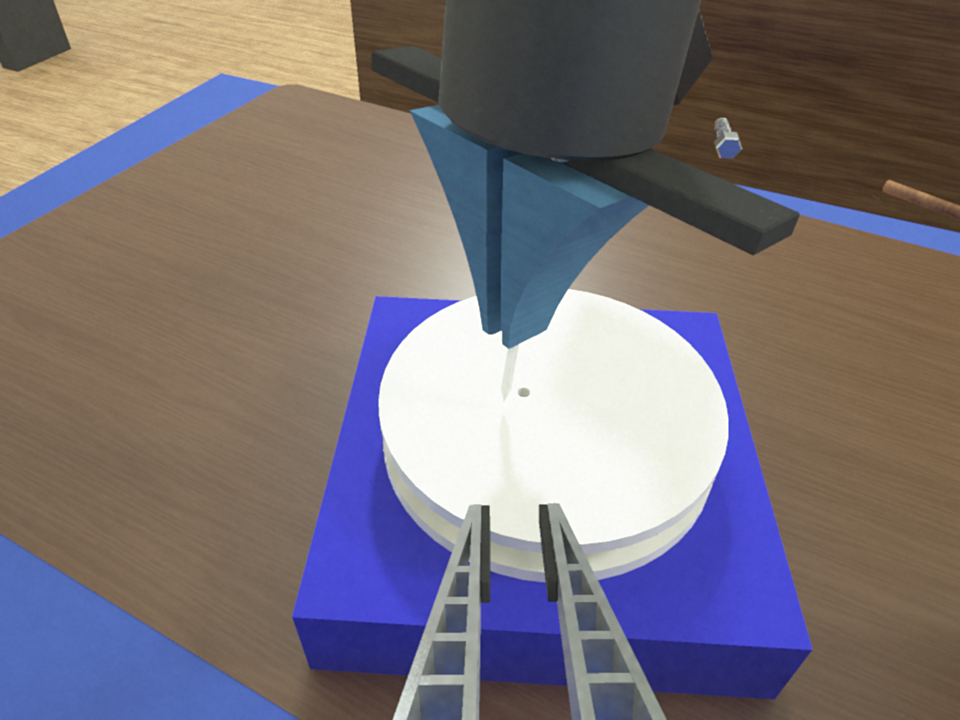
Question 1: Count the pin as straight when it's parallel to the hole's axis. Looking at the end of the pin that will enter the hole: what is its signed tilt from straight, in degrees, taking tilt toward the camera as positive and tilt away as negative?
6.4°

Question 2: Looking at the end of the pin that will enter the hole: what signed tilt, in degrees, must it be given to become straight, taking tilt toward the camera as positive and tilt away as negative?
-6.4°

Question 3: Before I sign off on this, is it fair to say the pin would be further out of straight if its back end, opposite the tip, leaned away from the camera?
Yes

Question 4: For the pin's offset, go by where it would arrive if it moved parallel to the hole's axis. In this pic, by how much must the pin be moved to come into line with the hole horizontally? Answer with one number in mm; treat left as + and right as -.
-6.6 mm

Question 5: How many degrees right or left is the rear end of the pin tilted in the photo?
4.6° right.

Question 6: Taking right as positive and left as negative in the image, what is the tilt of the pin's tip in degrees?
-4.6°

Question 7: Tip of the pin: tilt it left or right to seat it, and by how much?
Right by 4.6°

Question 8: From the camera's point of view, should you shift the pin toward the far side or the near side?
The far side

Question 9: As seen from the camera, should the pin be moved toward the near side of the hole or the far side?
far

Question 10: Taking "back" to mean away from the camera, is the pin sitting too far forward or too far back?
too far forward
